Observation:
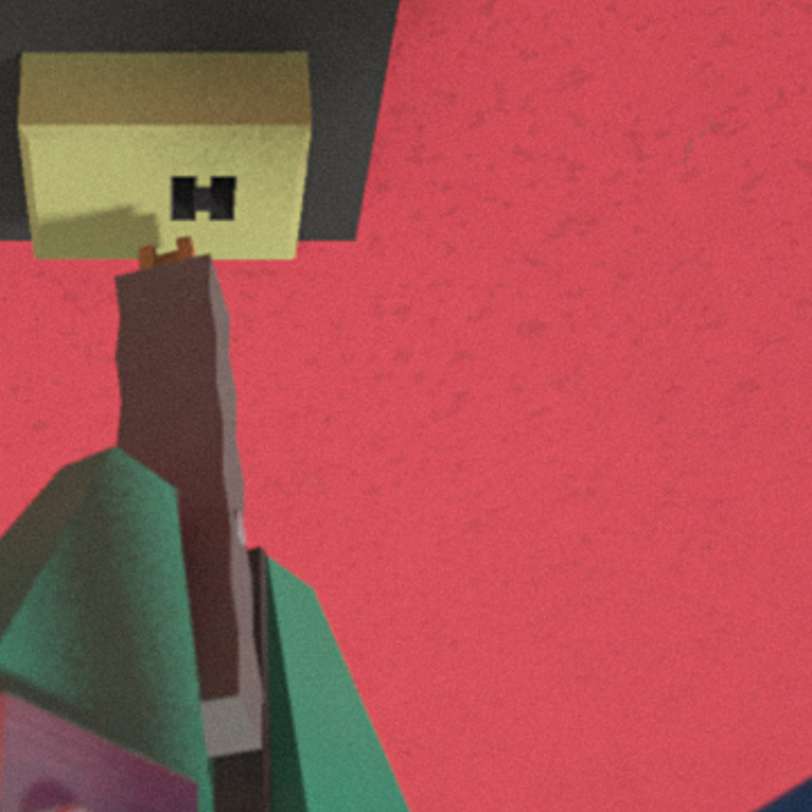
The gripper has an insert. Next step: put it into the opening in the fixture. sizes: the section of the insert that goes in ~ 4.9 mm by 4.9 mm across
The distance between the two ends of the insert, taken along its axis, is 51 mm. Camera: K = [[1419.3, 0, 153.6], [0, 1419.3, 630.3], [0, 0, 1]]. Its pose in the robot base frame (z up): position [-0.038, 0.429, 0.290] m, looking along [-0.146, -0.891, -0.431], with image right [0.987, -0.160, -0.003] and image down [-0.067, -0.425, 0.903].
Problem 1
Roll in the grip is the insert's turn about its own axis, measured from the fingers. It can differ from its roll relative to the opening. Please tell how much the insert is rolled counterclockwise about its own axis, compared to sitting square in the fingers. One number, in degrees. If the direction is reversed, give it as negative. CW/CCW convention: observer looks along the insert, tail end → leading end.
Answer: -22
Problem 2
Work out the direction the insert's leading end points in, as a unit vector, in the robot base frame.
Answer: [-0.06, -0.18, -0.98]
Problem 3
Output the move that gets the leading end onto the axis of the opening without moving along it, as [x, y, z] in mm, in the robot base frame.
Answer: [3.3, 2.7, 0.0]
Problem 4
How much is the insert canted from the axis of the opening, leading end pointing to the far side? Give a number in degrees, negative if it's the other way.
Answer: 11
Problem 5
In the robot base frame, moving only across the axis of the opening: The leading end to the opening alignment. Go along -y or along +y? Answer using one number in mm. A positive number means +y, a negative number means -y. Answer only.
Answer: 3
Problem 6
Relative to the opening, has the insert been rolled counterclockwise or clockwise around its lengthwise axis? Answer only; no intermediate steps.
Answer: Counterclockwise
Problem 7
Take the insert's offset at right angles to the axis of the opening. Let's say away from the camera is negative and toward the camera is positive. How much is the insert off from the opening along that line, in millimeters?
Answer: -3 mm
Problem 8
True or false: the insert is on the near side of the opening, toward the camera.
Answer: False
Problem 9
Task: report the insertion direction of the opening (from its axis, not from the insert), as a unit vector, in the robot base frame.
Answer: [0.00, 0.00, -1.00]
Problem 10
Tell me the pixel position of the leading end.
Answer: (171, 260)
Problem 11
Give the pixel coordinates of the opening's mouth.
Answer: (202, 199)
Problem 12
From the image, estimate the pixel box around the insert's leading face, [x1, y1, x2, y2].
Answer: [140, 235, 202, 285]
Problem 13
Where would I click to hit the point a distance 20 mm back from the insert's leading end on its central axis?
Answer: (179, 416)
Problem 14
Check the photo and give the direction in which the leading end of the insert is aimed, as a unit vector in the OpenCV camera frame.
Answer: [-0.03, -0.80, 0.59]
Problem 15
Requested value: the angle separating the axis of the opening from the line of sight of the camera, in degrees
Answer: 48
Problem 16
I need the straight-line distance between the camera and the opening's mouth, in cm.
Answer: 13.5 cm
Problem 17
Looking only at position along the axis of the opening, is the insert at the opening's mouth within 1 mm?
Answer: No
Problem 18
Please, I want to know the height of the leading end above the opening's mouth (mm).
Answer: 4
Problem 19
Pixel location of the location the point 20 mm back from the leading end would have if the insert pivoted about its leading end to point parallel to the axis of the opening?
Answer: (171, 445)
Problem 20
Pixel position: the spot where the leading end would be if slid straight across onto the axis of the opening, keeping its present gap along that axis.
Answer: (203, 237)
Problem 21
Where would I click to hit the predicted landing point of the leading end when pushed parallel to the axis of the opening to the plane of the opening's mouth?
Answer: (171, 223)
